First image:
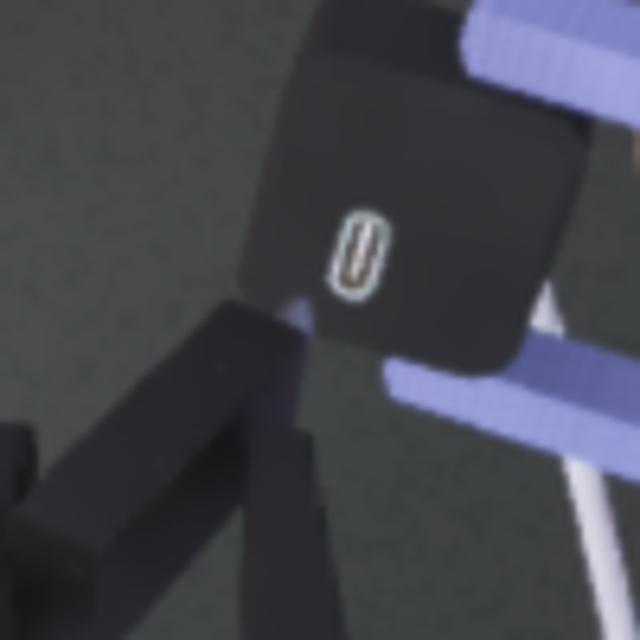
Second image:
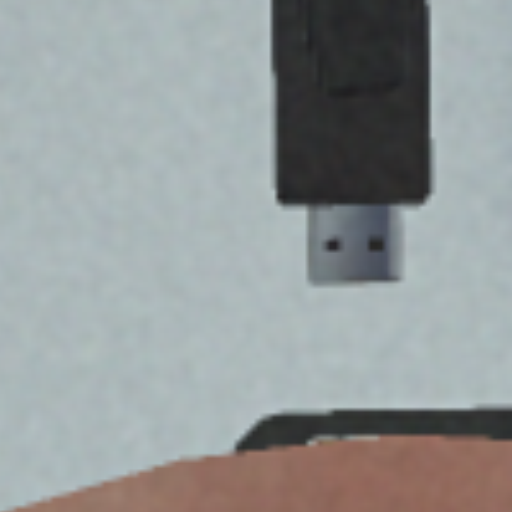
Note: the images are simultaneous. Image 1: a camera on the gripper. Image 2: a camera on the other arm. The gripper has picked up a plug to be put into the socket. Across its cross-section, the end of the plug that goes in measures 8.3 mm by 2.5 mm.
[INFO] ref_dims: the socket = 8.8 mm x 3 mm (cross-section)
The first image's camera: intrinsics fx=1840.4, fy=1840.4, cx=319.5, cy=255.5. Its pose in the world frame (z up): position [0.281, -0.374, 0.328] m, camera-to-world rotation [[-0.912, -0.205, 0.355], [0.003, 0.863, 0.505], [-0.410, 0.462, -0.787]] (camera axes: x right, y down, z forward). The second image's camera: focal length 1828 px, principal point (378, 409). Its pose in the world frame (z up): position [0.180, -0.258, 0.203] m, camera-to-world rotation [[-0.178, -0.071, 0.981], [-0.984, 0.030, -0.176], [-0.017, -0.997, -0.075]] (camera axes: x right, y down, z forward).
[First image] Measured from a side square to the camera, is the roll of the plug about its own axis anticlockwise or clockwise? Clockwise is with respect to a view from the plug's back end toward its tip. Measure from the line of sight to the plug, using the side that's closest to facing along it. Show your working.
Across its tip, its midline runs from (285, 328) to (309, 338)
Square to the camera, that would run from (287, 324) to (307, 343)
So it's rolled about 27° anticlockwise
Answer: Anticlockwise
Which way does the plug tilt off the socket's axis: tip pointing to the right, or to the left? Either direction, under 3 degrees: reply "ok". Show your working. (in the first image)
Tip at (297, 333)
30 mm back along its center line: (119, 521)
If it were straight, that would be at (224, 565)
The difference has a component of 113.9 px to the left
At about 13.01 px/mm, that's 113.9 / 13.01 = 8.8 mm
Its back end leans asin(8.8 / 30) = 17° that way, so its tip points to the right
Answer: Right
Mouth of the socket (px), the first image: (359, 255)
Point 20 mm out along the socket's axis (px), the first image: (323, 383)
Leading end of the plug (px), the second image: (355, 283)
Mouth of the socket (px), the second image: (362, 444)
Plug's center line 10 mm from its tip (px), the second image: (352, 169)
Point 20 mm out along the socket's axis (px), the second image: (352, 224)
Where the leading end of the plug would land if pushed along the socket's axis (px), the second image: (362, 431)
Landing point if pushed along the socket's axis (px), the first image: (324, 248)
